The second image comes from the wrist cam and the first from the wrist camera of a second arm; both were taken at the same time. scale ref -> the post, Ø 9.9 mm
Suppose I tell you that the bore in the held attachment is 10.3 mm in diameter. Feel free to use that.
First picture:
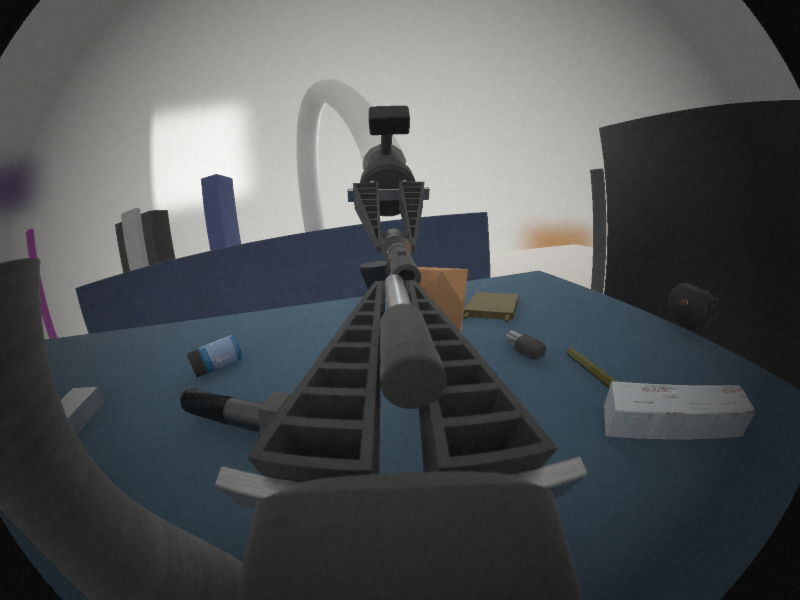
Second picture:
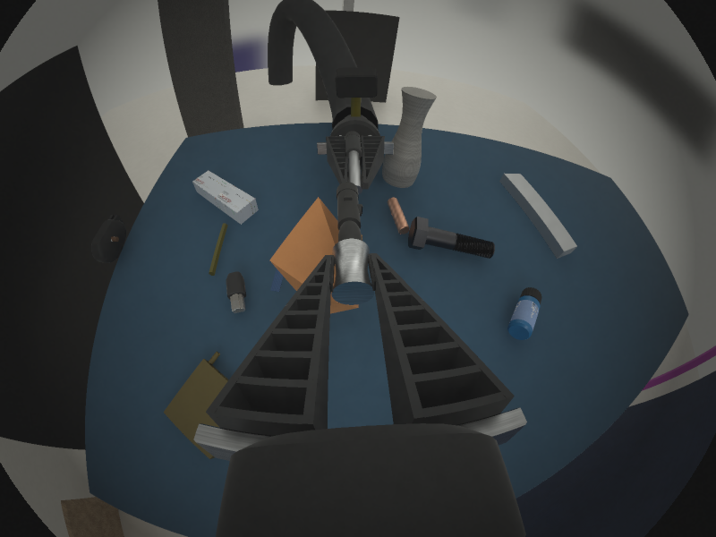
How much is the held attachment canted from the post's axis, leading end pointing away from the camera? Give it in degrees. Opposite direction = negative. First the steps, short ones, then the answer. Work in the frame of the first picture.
Leading end at (406, 278)
50 mm back along its center line: (398, 254)
If it were straight, that would be at (399, 261)
The difference has a component of 7.3 px nearer to the camera
At about 1.41 px/mm, that's 7.3 / 1.41 = 5.2 mm
Its back end leans asin(5.2 / 50) = 6° that way, so its leading end points further from the camera
Answer: 6

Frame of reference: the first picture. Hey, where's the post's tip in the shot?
(394, 283)

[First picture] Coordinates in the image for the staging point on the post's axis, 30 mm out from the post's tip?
(391, 271)

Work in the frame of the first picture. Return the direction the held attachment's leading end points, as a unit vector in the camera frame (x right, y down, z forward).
[0.06, 0.37, -0.93]

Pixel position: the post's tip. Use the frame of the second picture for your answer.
(355, 190)

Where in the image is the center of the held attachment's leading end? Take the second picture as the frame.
(347, 190)

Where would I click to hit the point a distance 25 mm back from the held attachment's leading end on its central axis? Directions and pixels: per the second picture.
(348, 210)

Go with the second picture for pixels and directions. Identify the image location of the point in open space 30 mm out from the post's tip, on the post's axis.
(357, 218)

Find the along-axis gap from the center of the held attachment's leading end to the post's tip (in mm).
2.3

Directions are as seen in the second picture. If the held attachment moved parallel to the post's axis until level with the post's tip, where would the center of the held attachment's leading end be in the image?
(347, 188)

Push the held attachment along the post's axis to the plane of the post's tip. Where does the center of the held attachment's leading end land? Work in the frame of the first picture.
(406, 279)
